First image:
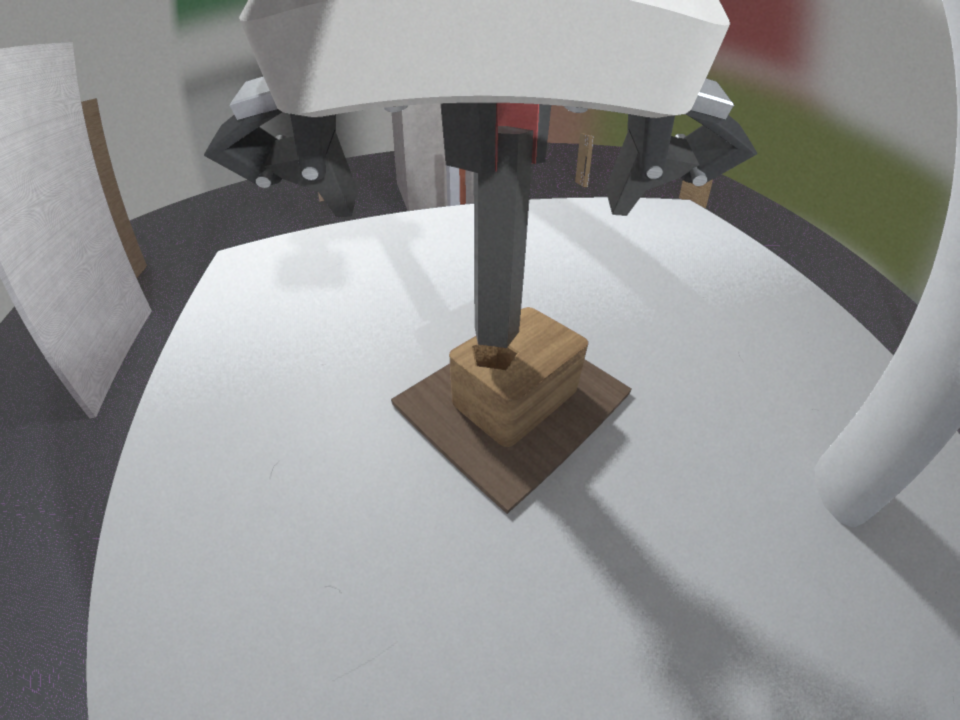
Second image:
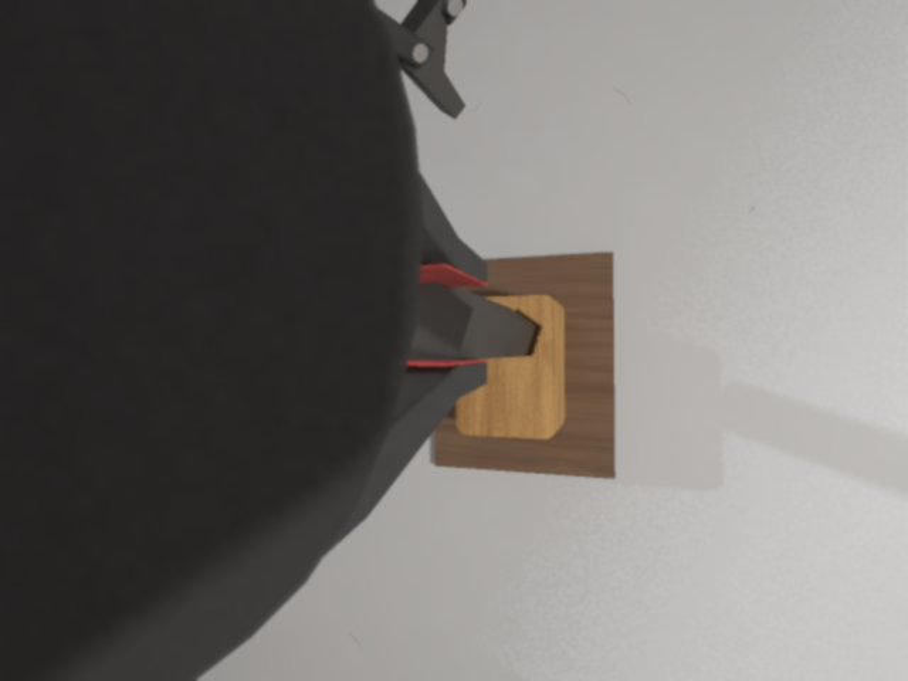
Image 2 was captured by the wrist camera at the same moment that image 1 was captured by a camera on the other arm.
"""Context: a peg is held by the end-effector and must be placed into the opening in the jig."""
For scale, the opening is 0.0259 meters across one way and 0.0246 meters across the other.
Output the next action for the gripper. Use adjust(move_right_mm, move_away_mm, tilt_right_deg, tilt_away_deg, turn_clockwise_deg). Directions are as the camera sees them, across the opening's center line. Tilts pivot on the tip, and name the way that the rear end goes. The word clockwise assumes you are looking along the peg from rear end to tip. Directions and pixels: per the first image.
adjust(-0.2, 0.0, 0, 0, 0)
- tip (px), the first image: (495, 333)
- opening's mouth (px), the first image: (494, 354)
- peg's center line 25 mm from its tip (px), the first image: (497, 295)
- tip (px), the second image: (509, 334)
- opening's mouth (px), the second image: (516, 334)
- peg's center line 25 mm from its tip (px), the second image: (497, 332)
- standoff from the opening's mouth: 1.49 cm
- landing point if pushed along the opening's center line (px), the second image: (515, 335)
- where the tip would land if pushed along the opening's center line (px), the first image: (494, 354)
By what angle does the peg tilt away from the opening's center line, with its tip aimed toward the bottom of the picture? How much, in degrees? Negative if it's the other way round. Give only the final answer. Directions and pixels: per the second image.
0
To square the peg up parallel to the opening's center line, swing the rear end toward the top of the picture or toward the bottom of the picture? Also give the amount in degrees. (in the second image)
0 degrees
